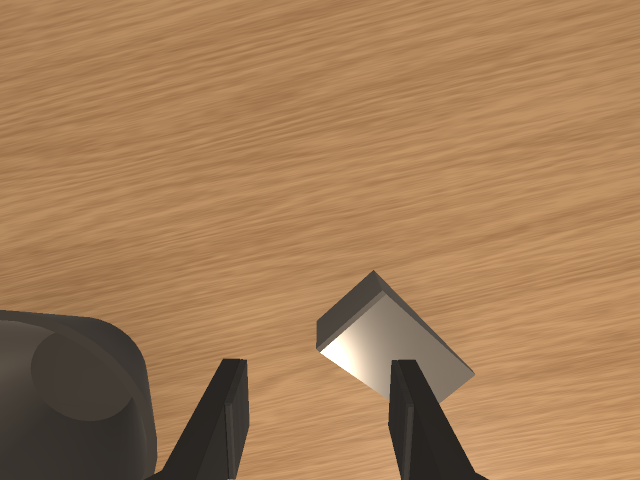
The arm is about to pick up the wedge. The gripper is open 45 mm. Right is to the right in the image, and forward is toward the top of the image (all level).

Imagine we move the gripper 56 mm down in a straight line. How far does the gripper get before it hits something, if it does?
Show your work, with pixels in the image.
Path of the gripper's tip: [319, 392] to [319, 318]
Height above the table: 43 mm to -13 mm
After 24 mm, a finger hits the wedge at [382, 327].
Answer: About 24 mm
